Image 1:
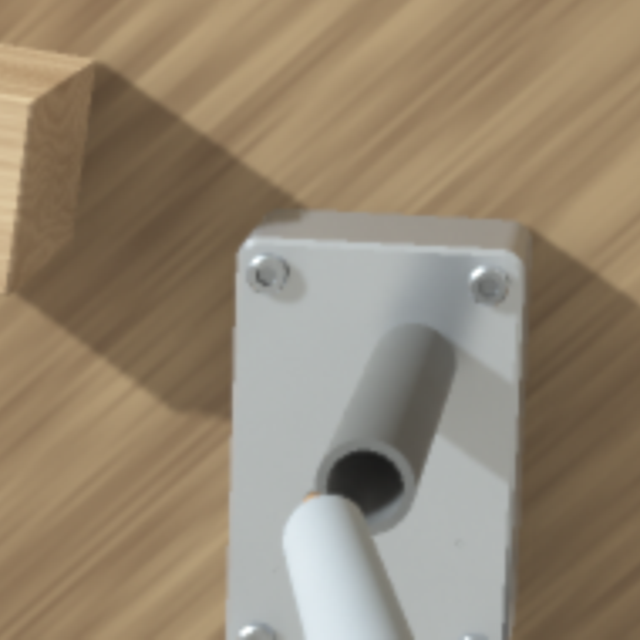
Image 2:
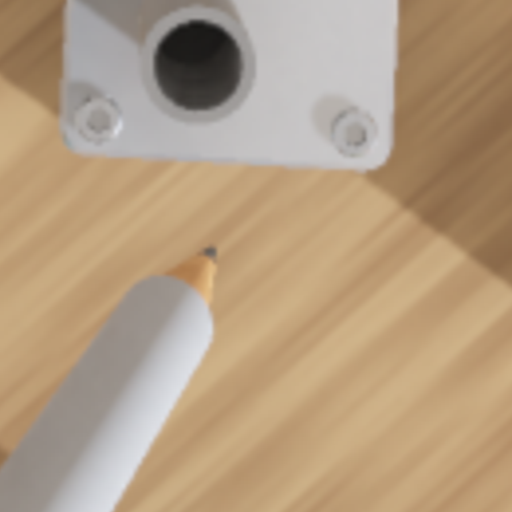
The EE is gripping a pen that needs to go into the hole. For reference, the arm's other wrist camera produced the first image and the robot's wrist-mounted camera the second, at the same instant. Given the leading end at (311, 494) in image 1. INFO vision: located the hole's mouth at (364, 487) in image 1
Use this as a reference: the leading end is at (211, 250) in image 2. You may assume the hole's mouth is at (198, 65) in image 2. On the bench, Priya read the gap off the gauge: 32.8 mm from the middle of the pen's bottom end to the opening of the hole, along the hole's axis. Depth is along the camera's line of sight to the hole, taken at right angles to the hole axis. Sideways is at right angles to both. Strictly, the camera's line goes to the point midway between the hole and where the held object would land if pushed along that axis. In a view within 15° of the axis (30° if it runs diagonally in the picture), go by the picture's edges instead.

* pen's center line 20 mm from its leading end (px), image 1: (327, 543)
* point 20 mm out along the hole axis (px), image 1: (337, 557)
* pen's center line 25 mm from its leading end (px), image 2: (144, 353)
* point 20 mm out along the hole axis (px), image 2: (203, 91)
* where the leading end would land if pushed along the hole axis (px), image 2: (201, 186)
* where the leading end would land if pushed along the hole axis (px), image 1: (360, 387)
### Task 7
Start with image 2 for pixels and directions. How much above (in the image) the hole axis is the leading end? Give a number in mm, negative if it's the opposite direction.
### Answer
-14.4
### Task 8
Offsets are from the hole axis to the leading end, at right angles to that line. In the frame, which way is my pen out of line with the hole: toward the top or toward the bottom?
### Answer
bottom
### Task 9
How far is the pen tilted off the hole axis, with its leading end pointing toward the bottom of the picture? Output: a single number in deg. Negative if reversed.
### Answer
-10
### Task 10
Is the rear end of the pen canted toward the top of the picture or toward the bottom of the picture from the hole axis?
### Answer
down
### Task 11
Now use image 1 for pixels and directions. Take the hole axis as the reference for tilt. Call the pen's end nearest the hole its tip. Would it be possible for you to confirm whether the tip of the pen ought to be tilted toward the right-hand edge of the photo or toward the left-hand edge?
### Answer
It ought to be tilted toward the right-hand edge.
